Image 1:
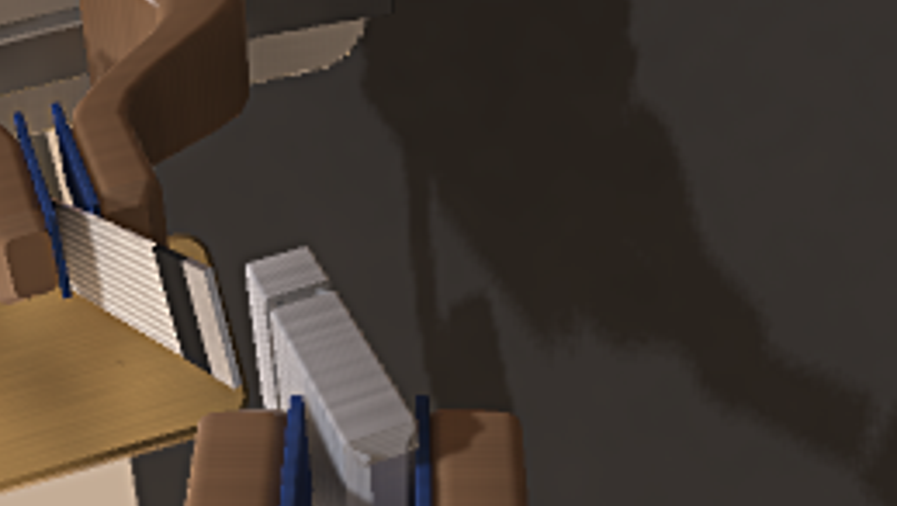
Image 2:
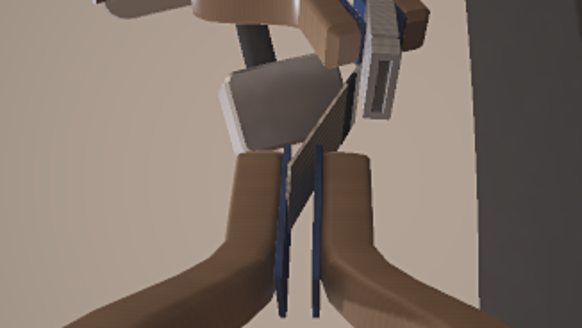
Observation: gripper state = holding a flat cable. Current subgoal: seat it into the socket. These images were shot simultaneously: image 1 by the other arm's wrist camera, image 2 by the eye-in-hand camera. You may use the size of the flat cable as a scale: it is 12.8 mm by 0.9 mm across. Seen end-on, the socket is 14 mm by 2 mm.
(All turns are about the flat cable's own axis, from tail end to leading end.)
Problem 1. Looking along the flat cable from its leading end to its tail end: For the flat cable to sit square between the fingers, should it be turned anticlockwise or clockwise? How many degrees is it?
clockwise, 4 deg

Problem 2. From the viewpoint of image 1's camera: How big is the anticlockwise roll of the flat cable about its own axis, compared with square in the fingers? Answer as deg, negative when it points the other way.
4
